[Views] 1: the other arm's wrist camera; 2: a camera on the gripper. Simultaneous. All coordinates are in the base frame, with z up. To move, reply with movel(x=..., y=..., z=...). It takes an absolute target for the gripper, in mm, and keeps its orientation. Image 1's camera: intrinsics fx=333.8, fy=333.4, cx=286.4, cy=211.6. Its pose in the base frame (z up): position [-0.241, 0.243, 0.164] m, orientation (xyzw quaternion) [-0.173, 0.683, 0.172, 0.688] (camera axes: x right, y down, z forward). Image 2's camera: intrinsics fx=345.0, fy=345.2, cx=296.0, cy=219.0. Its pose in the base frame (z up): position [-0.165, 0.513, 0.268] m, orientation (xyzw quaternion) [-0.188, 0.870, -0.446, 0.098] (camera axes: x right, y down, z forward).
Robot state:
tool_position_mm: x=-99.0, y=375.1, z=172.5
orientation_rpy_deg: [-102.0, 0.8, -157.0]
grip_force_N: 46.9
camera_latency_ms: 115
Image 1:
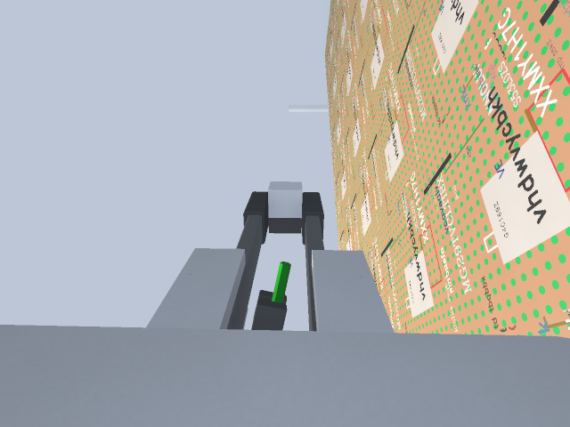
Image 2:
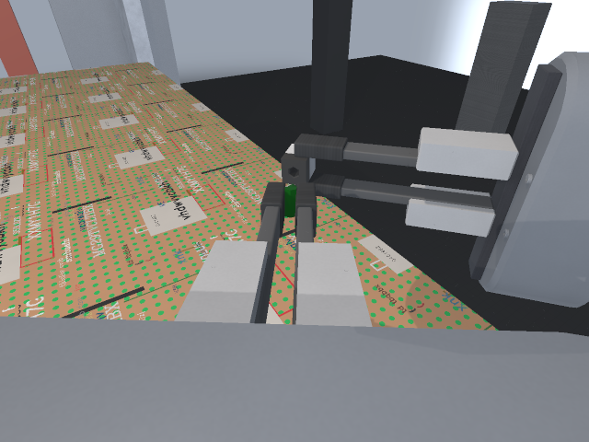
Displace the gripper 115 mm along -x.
movel(x=-214.0, y=375.1, z=172.5)
